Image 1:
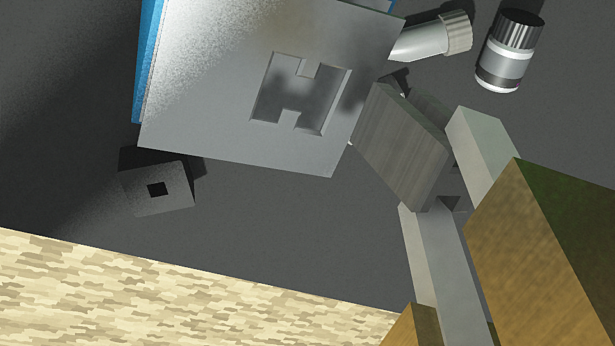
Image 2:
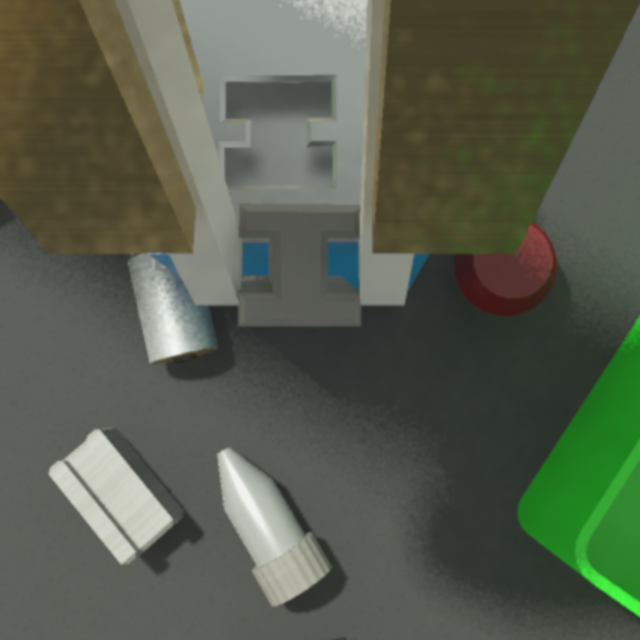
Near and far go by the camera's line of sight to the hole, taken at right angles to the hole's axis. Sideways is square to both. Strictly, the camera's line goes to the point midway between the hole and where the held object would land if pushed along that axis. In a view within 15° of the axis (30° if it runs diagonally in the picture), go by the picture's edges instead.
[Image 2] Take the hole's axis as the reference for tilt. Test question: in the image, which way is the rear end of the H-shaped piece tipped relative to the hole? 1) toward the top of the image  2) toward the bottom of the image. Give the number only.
2
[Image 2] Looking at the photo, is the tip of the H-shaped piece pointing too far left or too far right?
It's pointing too far left.
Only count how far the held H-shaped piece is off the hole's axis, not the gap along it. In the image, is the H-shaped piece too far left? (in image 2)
No
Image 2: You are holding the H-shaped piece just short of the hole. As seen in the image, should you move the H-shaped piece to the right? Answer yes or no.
No
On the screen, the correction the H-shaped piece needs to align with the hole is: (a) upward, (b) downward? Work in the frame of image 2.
(a) upward
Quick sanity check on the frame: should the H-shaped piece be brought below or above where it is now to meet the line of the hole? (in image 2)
Above
